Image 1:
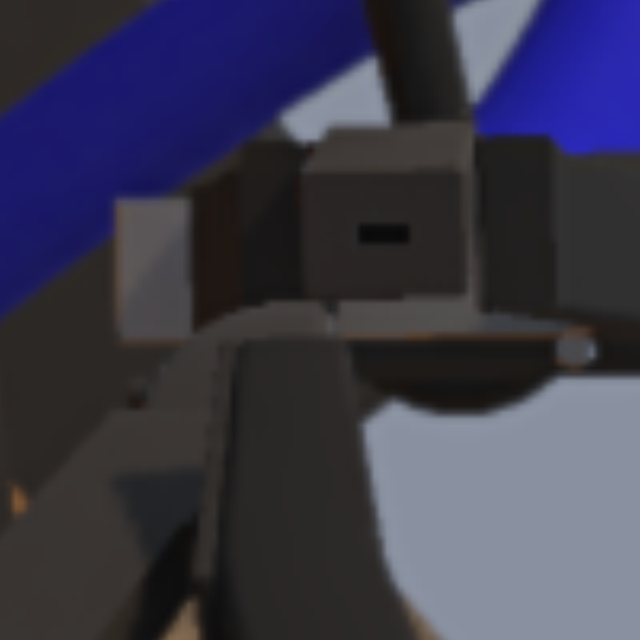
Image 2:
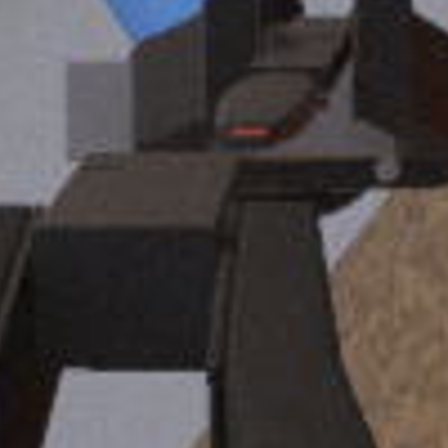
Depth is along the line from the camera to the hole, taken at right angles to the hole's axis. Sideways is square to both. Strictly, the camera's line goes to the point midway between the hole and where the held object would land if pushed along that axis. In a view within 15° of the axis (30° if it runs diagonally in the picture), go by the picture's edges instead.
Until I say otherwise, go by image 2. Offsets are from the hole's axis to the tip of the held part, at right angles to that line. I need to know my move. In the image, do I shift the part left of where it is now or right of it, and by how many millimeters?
Left of it, 3.9 mm
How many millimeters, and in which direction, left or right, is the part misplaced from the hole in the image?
3.9 mm, right
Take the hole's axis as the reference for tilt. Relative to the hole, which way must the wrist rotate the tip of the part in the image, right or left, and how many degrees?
Right, 4 degrees
